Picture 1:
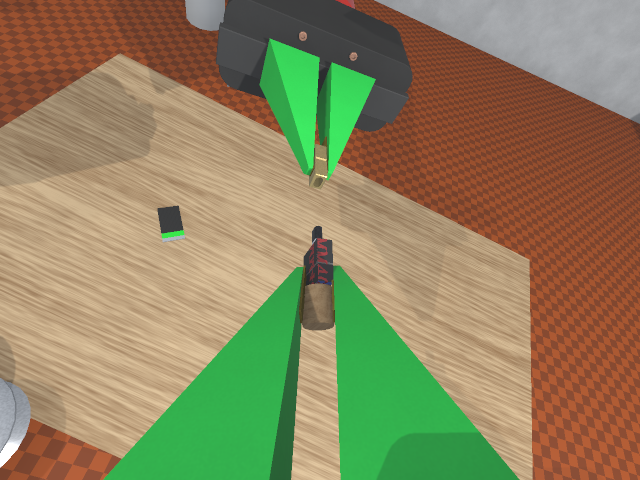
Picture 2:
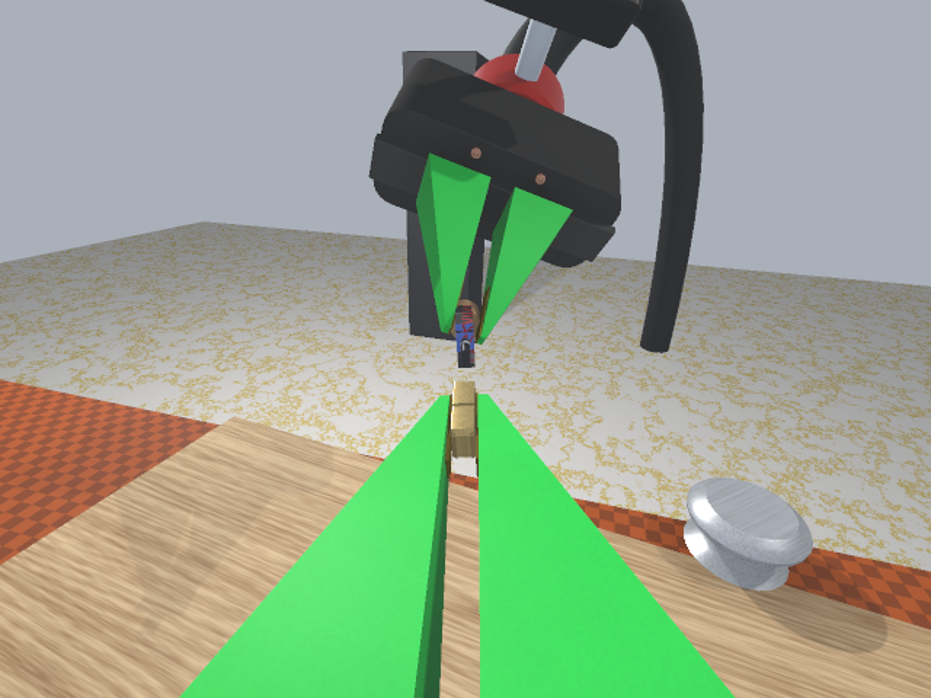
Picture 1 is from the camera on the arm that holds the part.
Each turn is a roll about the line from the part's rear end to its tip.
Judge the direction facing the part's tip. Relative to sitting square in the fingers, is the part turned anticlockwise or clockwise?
Anticlockwise

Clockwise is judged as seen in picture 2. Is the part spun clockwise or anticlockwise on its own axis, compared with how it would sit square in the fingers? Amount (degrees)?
23° anticlockwise

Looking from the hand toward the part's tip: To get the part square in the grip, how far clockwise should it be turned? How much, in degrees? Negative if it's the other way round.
-23

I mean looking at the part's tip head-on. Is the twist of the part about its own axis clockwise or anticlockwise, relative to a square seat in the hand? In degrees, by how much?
23° anticlockwise
